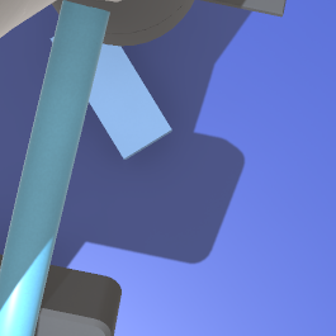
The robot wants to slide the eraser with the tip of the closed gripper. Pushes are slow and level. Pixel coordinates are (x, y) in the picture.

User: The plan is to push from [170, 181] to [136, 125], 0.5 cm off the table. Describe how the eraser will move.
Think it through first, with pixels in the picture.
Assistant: In the picture, it goes mostly up.
The center of mass is at [112, 85].
The push's line passes through the center of mass.
Pushing up, through the center of mass, slides it with almost no turn.
Answer: It slides along with almost no turn.
